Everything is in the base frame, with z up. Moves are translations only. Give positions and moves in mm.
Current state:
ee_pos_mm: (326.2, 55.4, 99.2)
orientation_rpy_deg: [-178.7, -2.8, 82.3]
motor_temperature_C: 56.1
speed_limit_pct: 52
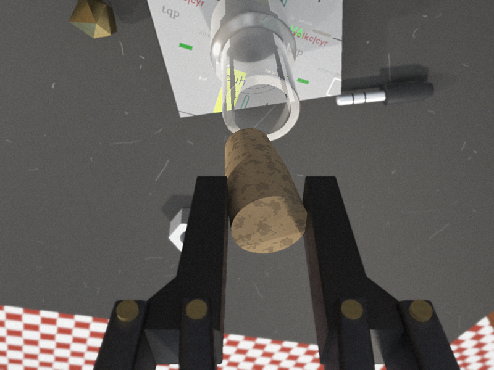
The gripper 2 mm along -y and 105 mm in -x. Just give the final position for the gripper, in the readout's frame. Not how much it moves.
(221.2, 53.4, 99.2)
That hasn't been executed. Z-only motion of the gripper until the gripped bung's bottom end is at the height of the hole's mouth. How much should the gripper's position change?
(0.0, 0.0, -10.0)
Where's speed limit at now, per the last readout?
52%
